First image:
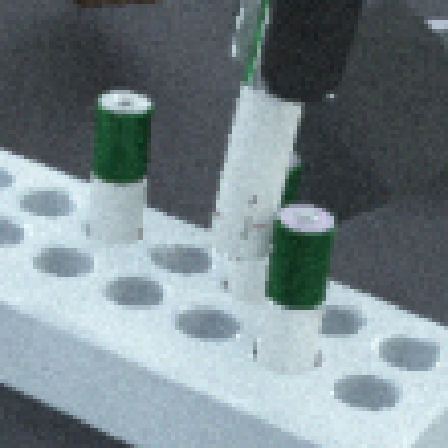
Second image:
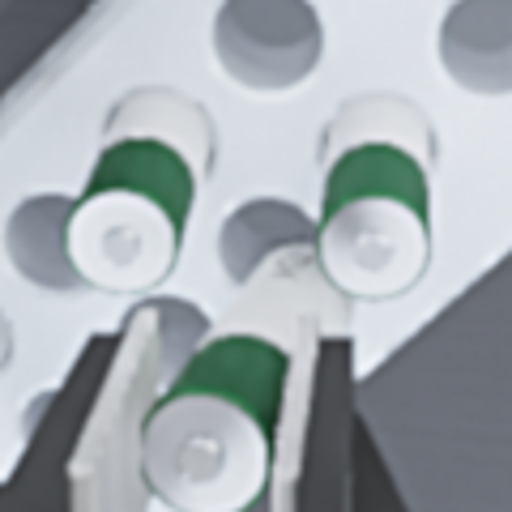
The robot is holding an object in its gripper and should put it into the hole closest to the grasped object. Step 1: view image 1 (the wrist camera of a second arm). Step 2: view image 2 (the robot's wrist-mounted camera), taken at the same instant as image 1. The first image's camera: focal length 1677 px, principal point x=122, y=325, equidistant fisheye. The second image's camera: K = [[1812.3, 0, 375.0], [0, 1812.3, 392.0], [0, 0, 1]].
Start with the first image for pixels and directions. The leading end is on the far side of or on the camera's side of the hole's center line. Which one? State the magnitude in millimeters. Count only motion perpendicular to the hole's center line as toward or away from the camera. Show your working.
The first image: leading end at x=237, y=249, hole at x=208, y=320
The second image: leading end at x=304, y=296, hole at x=269, y=249
Let g be the gap along the axis, d the offset away from the first image's camera, and s the offset to the right in the first image
s ≈ 3.4 mm
In the first image it looks 12.6 mm out along the axis: 0.85 g + 0.52 d = 12.6
In the second image it looks 4.2 mm across the axis (right is positive): -0.99 d + 0.11 s = 4.2
Solving: g = 17.2 mm, d = -3.9 mm
=> Camera's side, 3.9 mm

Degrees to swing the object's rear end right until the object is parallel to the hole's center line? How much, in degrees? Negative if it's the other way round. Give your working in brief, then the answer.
Leading end at x=237, y=249
20 mm back along its center line: x=262, y=140
If it were straight, that would be at x=250, y=144
The difference has a component of 11.6 px right
At about 6.04 px/mm, that's 11.6 / 6.04 = 1.9 mm
Its rear end leans asin(1.9 / 20) = 5° that way, so its leading end points left
=> -5

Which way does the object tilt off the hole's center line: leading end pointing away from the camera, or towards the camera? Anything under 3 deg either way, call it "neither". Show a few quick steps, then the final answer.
If it were straight, the object would be seen about 61° from end-on
It's seen about 70° from end-on
Its rear end leans 70 - 61 = 9° away from the camera, so its leading end points towards the camera
=> Towards
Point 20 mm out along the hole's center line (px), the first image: x=220, y=222
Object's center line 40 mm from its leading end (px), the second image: x=214, y=438
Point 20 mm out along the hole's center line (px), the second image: x=255, y=328
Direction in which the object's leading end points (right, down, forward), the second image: [0.13, -0.32, 0.94]
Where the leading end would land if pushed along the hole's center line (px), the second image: x=312, y=231
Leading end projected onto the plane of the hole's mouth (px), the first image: x=226, y=334
